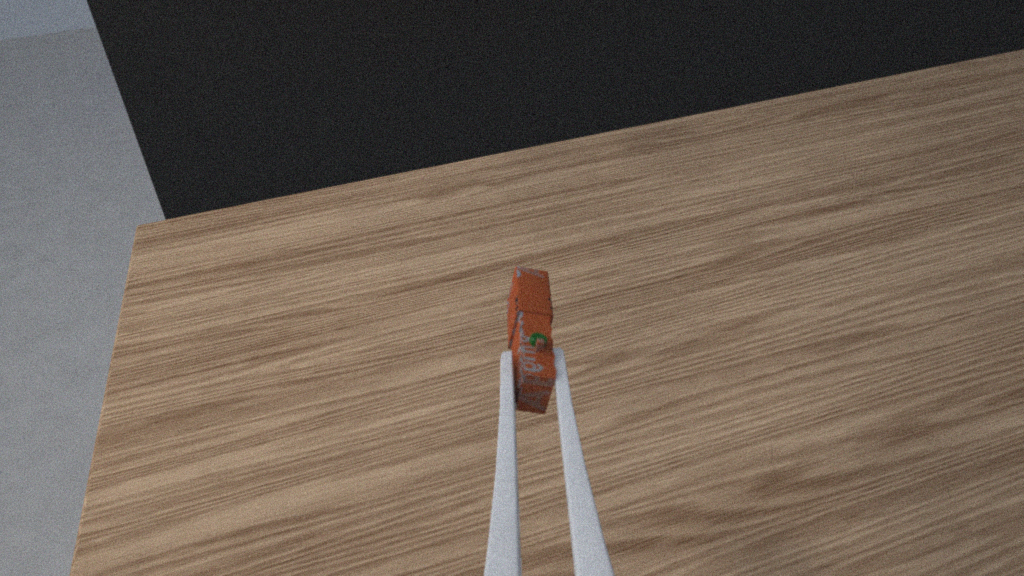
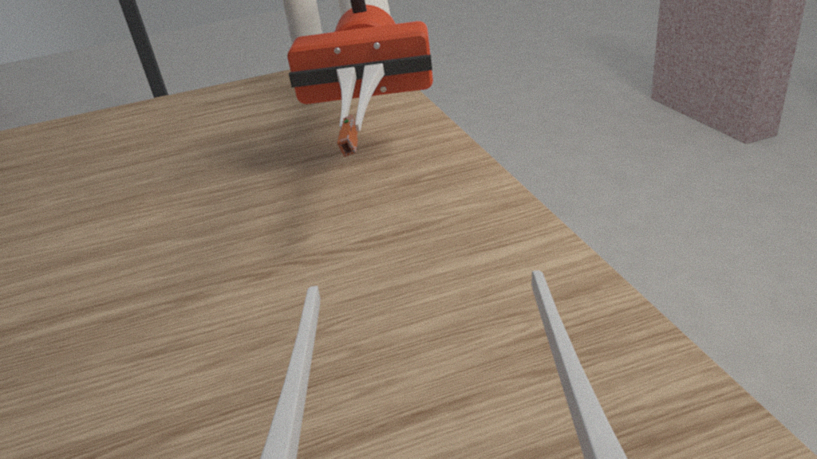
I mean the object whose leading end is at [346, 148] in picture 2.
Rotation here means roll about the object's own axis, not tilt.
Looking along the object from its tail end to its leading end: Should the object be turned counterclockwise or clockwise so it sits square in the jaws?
Counterclockwise
